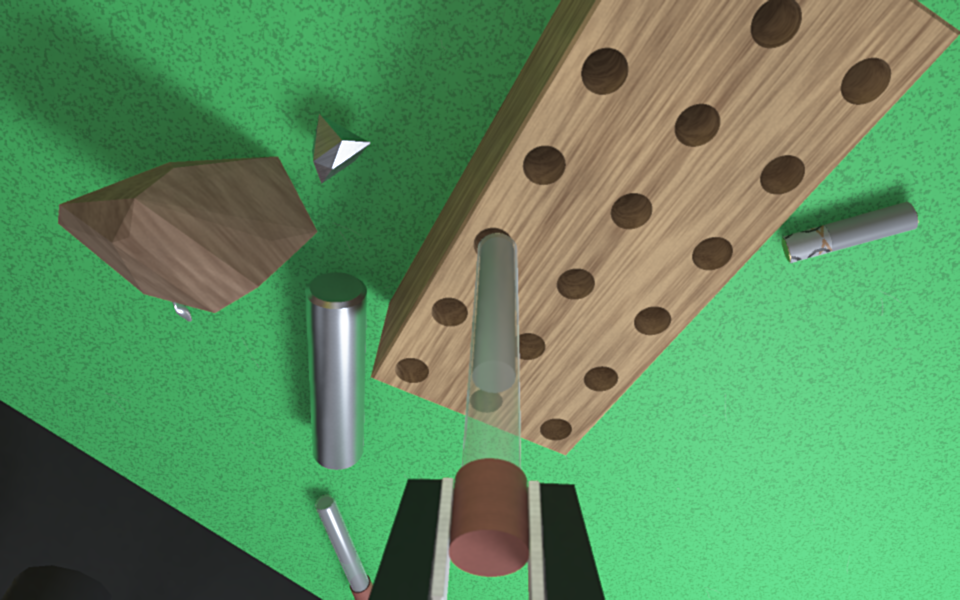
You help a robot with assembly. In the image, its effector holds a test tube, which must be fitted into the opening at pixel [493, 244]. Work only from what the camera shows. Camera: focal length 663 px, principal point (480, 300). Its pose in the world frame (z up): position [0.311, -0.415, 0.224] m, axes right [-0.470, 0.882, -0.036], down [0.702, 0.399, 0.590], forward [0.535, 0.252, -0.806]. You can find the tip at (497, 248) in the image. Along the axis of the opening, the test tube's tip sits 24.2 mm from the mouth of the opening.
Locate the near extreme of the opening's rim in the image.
(493, 227)

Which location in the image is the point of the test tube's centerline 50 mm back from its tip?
(493, 374)

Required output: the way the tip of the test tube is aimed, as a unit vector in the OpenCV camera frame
[0.04, -0.59, 0.81]

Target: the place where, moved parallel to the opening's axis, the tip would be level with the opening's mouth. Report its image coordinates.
(498, 205)

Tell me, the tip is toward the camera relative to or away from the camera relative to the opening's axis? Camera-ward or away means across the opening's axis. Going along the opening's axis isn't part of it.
Toward

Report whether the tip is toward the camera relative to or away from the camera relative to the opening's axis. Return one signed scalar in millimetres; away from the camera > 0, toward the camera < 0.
-13.7

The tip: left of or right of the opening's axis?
Right

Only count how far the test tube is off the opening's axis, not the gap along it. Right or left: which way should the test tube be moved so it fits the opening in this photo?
left

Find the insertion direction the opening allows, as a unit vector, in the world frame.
[0.00, 0.00, -1.00]

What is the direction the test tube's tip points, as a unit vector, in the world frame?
[0.00, 0.00, -1.00]

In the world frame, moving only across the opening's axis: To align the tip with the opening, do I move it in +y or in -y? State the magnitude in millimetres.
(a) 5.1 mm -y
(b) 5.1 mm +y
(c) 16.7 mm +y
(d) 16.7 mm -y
b

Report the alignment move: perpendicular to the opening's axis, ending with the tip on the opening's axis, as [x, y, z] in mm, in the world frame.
[12.7, 5.1, 0.0]

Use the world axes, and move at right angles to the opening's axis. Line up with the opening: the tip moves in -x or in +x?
+x
